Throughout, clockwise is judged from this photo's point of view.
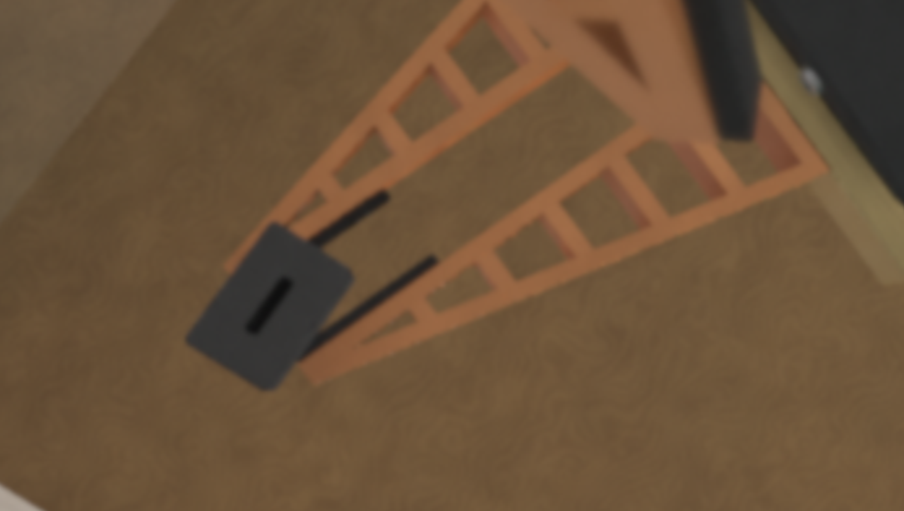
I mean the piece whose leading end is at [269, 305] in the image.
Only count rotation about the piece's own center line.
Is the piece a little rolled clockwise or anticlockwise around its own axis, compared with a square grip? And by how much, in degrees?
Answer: Anticlockwise, 20 degrees
